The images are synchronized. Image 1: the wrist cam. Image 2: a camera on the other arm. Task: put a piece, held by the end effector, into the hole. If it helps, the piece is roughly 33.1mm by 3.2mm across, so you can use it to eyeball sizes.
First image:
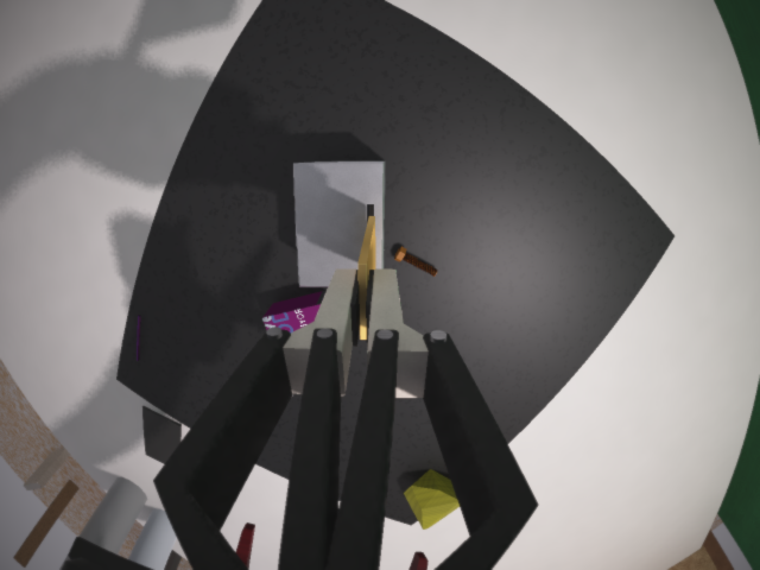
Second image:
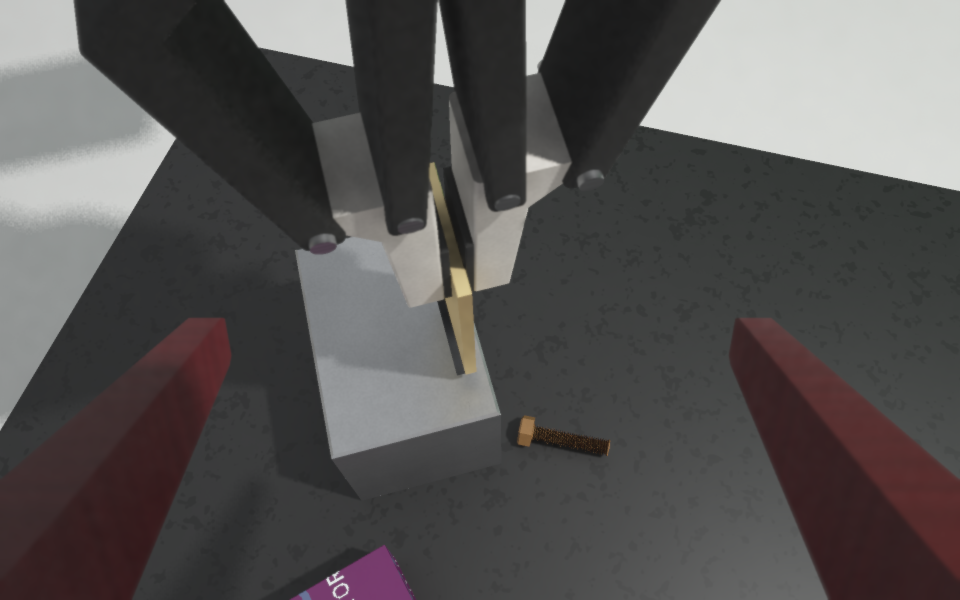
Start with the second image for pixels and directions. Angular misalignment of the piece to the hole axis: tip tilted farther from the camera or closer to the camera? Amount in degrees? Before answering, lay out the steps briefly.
If it were straight, the piece would be seen about 26° from end-on
It's seen about 19° from end-on
Its back end leans 26 - 19 = 7° closer to the camera, so its tip points farther from the camera
Answer: Farther, 7°

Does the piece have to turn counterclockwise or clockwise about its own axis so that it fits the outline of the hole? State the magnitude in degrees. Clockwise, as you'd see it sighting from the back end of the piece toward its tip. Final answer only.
0°

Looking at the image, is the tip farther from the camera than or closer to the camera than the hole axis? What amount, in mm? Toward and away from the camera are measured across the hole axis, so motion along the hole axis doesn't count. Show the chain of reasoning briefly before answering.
The second image: tip at (456, 320), hole at (449, 324)
The first image: tip at (372, 245), hole at (370, 234)
Let g be the gap along the axis, d the offset away from the second image's camera, and s the offset to the right in the second image
s ≈ 2.2 mm
In the second image it looks 0.8 mm out along the axis: 0.44 g + 0.9 d - 0.01 s = 0.8
In the first image it looks 5.4 mm out along the axis: 0.22 g - 0.97 d - 0.11 s = 5.4
Solving: g = 9.4 mm, d = -3.7 mm
Answer: Closer, 3.7 mm
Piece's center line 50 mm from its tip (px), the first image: (365, 289)
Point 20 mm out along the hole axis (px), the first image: (368, 243)
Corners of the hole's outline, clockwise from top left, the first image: (366, 204), (373, 204), (373, 263), (366, 263)
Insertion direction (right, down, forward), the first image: [0.02, -0.34, 0.94]
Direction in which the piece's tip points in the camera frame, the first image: [0.04, -0.45, 0.89]
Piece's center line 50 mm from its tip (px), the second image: (448, 250)
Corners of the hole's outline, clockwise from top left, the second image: (431, 279), (443, 276), (469, 372), (456, 375)
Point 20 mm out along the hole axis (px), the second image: (445, 294)
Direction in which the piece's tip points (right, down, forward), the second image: [0.01, 0.35, 0.93]
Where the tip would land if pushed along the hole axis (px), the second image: (458, 334)
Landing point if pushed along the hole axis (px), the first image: (373, 241)
